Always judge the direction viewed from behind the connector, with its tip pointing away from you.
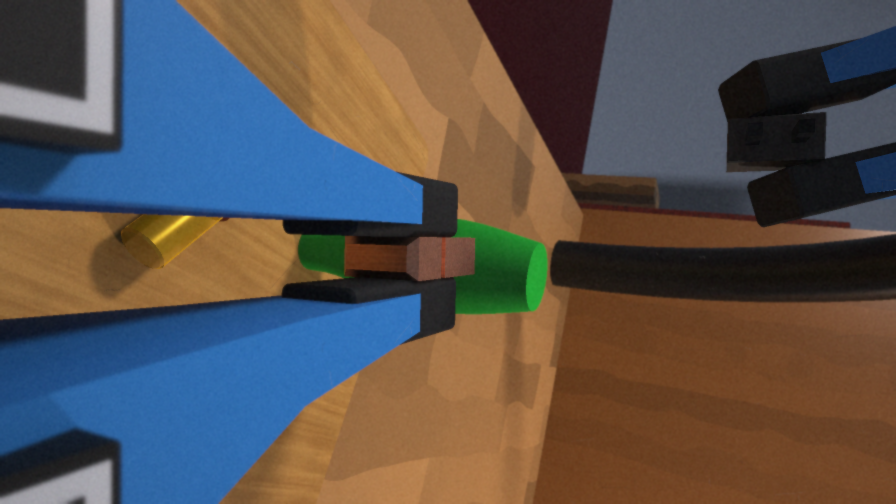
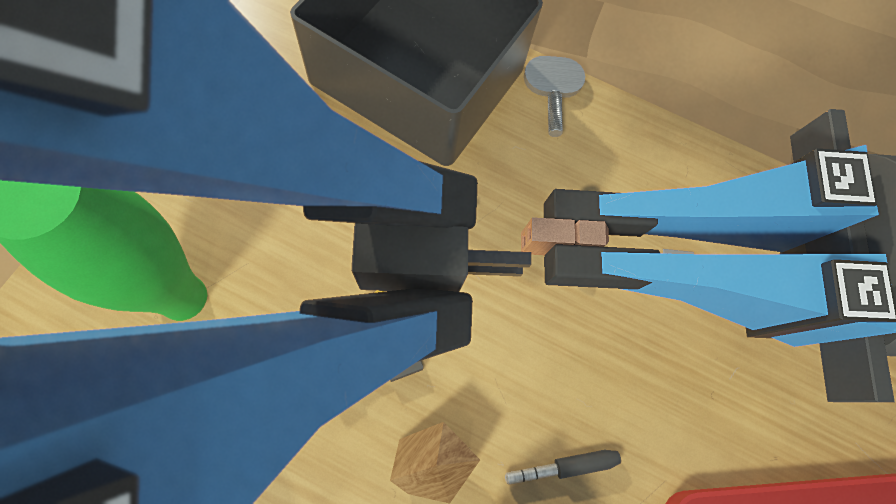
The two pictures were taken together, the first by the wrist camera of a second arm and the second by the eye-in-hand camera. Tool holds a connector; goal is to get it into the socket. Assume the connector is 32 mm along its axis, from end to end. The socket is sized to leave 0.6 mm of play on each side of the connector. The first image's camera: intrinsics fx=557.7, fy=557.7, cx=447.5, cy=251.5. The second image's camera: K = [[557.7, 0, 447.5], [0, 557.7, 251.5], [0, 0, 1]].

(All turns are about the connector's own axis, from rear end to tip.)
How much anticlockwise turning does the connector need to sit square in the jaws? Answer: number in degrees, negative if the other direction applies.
-16
